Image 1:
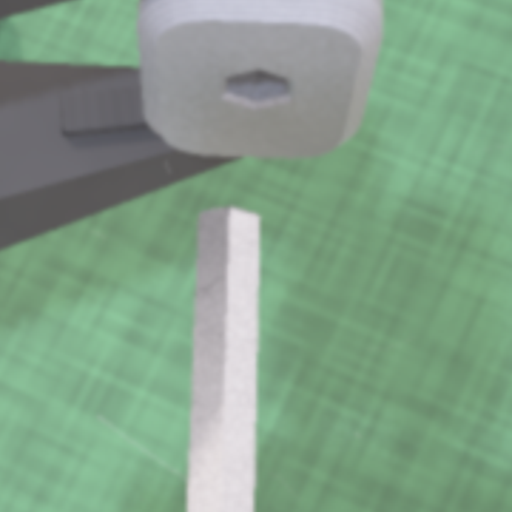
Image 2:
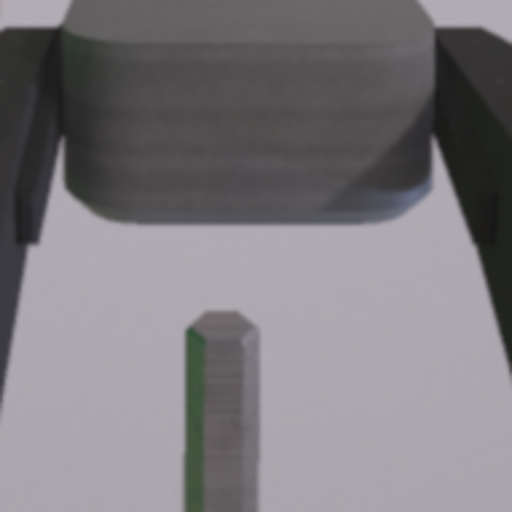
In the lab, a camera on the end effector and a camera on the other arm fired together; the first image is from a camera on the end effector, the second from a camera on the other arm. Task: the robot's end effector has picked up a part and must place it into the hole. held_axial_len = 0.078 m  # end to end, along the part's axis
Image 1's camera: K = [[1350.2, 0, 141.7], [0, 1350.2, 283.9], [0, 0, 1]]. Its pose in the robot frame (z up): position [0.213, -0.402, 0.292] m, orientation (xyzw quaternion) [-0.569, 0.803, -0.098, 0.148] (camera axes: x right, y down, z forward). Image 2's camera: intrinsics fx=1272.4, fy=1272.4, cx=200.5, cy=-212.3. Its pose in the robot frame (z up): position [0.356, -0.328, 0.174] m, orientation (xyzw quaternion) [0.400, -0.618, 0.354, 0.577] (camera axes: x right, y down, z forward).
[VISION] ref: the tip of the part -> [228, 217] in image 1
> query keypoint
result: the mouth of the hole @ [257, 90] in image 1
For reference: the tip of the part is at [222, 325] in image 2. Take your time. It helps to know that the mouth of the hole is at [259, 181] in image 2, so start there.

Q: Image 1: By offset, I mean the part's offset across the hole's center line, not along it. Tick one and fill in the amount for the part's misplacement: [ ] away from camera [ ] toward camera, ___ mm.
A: Away from camera, 3.4 mm
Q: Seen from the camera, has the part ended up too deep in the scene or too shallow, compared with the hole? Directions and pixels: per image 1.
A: Too deep
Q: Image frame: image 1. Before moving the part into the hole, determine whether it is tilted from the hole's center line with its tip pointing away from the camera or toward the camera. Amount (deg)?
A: 0°
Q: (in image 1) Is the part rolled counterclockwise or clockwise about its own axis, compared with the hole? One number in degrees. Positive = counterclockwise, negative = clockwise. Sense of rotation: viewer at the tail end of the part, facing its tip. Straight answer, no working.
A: -1
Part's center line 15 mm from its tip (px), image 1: [224, 363]
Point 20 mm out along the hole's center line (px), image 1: [249, 278]
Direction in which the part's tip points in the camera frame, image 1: [0.05, -0.94, 0.33]
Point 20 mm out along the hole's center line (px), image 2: [259, 392]
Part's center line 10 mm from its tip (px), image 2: [222, 431]
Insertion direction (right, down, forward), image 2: [0.00, -1.00, -0.06]
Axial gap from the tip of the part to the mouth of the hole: 12.5 mm
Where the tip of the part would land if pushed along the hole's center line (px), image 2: [222, 190]
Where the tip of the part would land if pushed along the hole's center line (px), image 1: [233, 105]
